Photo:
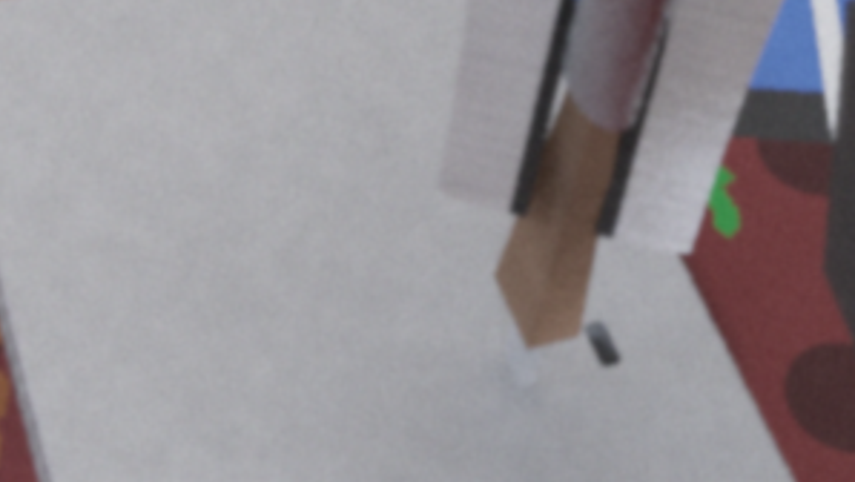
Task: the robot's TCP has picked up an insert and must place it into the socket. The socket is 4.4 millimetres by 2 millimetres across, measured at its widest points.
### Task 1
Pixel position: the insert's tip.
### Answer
[518, 366]
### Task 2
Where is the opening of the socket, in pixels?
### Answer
[602, 343]
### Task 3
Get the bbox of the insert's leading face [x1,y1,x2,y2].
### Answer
[503, 345, 533, 387]
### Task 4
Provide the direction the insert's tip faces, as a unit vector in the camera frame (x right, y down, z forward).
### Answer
[-0.04, 0.71, 0.71]
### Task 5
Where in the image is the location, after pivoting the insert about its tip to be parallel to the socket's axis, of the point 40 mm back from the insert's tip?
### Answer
[566, 62]
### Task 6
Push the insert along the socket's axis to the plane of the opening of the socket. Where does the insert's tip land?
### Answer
[518, 368]
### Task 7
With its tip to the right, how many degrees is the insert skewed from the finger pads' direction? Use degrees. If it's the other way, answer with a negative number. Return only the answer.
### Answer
0
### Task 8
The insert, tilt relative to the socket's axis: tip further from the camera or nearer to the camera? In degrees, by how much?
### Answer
further, 1 degree
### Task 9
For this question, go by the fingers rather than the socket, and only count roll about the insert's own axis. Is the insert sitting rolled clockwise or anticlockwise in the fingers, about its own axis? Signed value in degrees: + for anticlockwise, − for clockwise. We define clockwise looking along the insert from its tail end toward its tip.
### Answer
32
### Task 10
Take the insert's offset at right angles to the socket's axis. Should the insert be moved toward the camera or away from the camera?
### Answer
away from the camera
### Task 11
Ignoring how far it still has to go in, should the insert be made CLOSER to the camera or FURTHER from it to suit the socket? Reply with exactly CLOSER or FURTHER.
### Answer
FURTHER
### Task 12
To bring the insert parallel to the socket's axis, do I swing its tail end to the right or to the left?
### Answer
left
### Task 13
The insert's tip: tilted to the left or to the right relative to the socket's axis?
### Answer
left
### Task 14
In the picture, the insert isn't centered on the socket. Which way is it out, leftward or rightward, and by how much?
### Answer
Leftward, 6.4 mm
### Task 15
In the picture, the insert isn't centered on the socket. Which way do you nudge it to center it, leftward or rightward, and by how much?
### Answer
Rightward, 6.4 mm
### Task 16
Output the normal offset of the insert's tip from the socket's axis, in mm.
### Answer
7.6 mm
